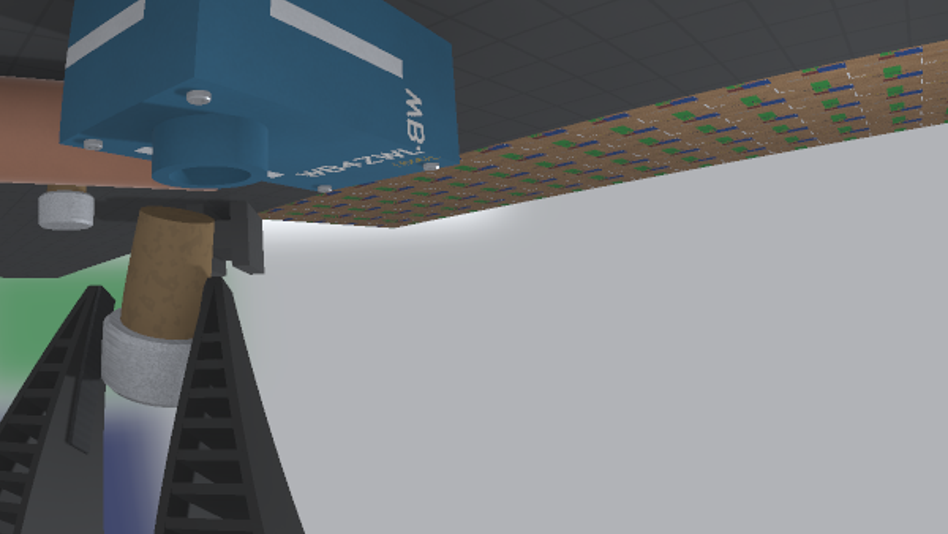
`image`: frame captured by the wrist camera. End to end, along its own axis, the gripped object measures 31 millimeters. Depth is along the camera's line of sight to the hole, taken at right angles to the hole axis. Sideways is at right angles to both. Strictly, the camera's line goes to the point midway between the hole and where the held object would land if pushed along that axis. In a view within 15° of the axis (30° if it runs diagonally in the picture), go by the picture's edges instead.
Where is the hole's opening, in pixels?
(209, 176)
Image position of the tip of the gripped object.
(177, 214)
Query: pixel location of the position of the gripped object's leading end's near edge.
(174, 221)
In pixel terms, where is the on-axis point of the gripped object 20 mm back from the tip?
(163, 324)
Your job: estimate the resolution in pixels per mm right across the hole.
5.0
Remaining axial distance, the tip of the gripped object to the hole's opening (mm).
9 mm
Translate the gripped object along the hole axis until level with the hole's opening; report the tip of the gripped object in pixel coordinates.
(177, 161)
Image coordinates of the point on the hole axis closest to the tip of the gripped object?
(210, 224)
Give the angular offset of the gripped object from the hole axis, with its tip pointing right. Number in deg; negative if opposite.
10
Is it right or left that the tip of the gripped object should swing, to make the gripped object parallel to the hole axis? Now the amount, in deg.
10° left
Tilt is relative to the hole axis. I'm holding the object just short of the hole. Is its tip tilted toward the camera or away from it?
Toward the camera.
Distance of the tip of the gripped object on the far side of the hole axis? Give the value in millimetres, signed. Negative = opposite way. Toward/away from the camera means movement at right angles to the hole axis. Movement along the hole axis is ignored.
-12
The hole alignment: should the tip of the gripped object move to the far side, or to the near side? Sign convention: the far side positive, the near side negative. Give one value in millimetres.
12
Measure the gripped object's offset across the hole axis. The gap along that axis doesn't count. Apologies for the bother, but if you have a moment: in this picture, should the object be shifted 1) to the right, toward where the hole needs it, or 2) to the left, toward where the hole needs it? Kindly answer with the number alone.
1
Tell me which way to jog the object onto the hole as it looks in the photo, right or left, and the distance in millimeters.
Right, 6 millimeters
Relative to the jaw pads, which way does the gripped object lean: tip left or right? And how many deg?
17° right
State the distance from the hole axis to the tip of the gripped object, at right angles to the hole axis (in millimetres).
13
